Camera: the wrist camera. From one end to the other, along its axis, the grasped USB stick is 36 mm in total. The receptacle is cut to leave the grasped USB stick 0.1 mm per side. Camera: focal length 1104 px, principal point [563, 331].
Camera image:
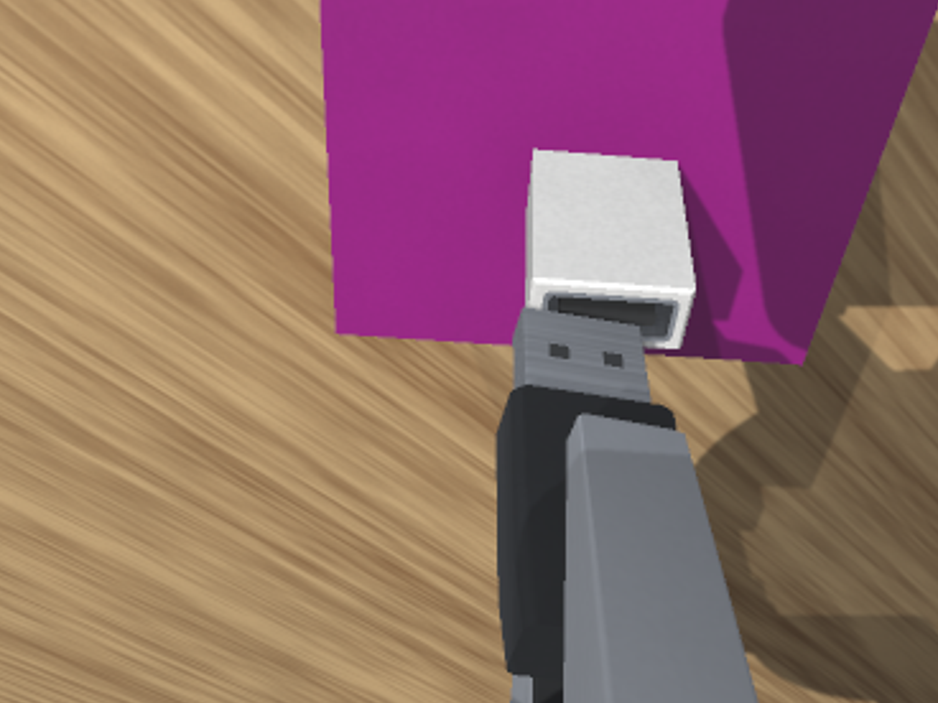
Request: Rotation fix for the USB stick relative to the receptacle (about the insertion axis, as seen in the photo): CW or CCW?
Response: CCW
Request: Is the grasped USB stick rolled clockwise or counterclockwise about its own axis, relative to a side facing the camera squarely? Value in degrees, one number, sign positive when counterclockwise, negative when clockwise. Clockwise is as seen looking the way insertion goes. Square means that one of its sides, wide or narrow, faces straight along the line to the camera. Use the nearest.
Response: -20
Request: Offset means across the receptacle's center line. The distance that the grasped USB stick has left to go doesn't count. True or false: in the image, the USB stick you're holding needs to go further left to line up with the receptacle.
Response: False
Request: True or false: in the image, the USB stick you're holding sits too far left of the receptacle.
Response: True
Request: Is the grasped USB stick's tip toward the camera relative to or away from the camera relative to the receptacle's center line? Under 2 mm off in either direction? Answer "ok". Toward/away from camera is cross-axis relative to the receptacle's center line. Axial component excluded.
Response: ok
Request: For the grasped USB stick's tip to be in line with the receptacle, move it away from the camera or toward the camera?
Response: toward
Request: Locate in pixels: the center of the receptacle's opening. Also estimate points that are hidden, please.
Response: [608, 317]
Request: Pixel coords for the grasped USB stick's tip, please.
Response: [576, 331]
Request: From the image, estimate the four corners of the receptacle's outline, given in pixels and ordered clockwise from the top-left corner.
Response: [549, 295], [674, 304], [666, 338], [544, 330]
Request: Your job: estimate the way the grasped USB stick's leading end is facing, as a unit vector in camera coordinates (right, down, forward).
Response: [-0.05, -0.68, 0.73]
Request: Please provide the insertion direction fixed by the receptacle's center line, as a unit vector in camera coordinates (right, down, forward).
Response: [-0.01, -0.70, 0.71]
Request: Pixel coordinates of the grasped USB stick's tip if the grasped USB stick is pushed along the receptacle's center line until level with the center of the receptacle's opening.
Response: [576, 328]
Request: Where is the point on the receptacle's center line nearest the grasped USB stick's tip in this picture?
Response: [609, 320]
